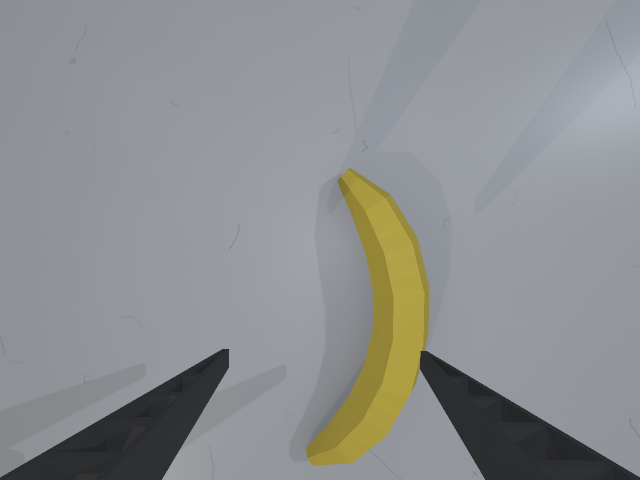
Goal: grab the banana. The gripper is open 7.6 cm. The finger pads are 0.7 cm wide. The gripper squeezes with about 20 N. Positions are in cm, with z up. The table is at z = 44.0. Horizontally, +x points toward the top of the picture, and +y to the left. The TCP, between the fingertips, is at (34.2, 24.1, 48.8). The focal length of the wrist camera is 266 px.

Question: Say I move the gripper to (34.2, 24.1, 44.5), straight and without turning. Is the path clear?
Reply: No
